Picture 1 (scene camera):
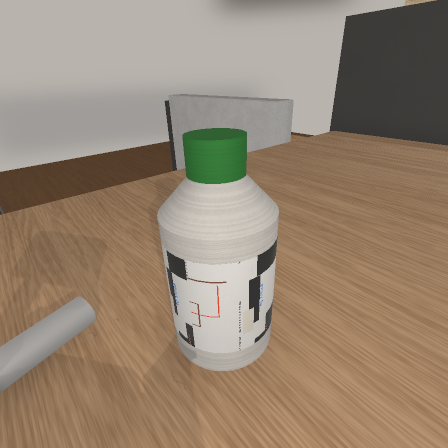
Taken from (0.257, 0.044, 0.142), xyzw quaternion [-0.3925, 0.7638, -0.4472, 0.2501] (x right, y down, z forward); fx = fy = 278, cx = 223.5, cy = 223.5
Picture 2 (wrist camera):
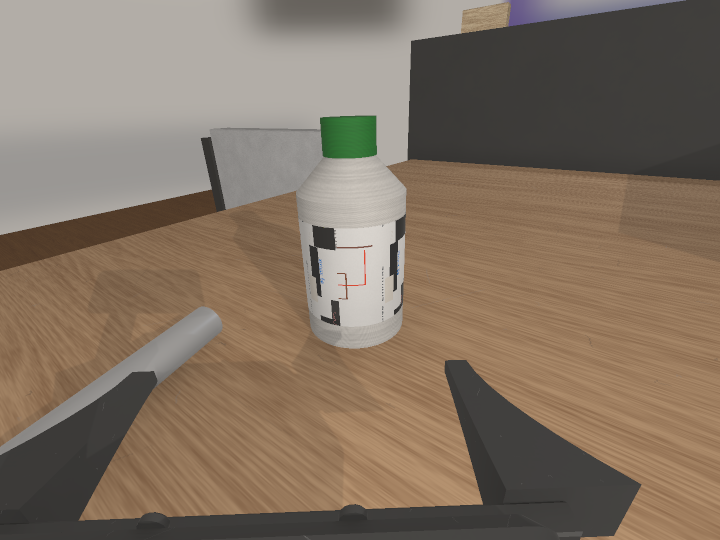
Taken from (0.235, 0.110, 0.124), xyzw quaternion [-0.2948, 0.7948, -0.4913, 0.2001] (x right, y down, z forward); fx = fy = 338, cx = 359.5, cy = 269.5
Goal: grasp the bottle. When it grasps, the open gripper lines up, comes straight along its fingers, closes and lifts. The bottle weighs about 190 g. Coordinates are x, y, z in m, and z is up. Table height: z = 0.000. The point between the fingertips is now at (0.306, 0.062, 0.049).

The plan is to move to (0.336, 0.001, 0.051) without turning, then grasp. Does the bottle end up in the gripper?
No

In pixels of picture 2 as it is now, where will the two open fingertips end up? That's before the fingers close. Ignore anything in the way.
(265, 275) and (452, 268)

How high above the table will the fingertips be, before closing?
0.051 m

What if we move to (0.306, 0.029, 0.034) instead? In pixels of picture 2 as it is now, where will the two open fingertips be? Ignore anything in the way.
(254, 359) and (482, 350)

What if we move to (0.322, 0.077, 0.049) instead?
(85, 378) and (376, 368)

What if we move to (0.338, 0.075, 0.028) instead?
(104, 397) and (348, 388)

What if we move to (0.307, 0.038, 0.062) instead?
(217, 307) and (479, 298)
